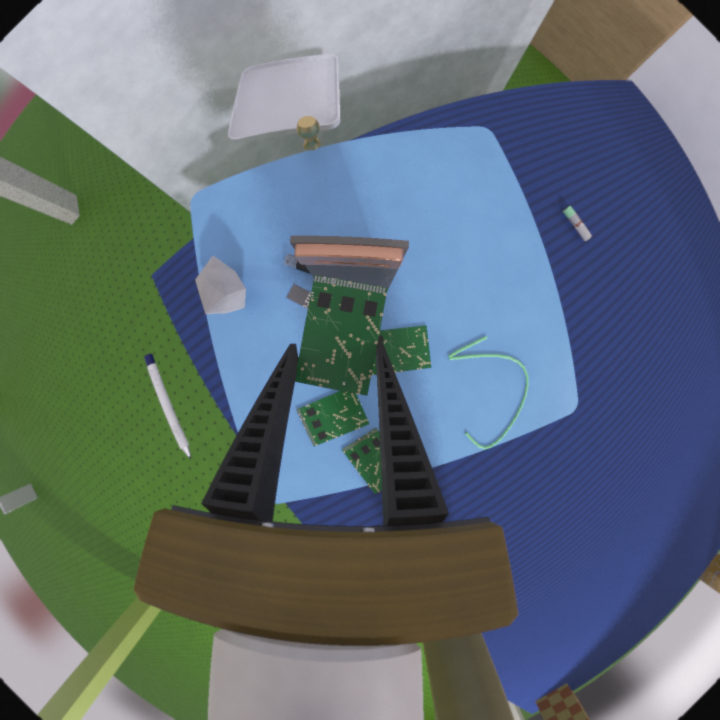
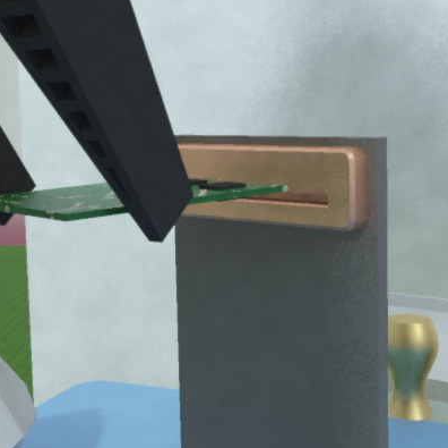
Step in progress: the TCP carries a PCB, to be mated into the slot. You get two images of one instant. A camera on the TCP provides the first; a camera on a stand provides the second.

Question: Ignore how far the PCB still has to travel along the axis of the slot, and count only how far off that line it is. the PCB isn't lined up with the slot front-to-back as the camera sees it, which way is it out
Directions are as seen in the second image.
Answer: forward, toward the camera
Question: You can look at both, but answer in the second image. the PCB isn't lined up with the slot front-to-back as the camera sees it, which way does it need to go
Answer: back, away from the camera
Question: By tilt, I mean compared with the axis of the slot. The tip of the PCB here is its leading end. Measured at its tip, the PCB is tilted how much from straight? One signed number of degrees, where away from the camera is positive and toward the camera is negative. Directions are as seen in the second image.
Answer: -7°
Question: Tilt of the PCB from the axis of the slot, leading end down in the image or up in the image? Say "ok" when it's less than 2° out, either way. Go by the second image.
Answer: ok
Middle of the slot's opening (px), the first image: [351, 263]
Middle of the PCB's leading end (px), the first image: [351, 281]
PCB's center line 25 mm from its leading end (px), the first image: [343, 321]
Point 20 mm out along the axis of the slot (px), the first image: [349, 294]
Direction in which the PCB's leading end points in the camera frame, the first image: [0.18, -0.98, -0.05]
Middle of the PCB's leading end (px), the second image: [225, 182]
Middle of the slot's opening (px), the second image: [254, 195]
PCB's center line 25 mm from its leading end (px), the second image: [151, 191]
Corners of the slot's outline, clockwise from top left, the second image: [190, 186], [326, 195], [326, 205], [191, 195]
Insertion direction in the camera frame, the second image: [0.74, -0.10, 0.66]
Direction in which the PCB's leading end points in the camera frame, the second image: [0.82, -0.10, 0.56]
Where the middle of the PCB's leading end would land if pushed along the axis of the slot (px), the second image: [255, 178]
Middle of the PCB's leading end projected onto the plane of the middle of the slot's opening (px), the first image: [352, 261]
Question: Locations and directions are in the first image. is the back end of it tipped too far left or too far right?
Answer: left
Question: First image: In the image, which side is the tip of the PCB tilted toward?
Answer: Right
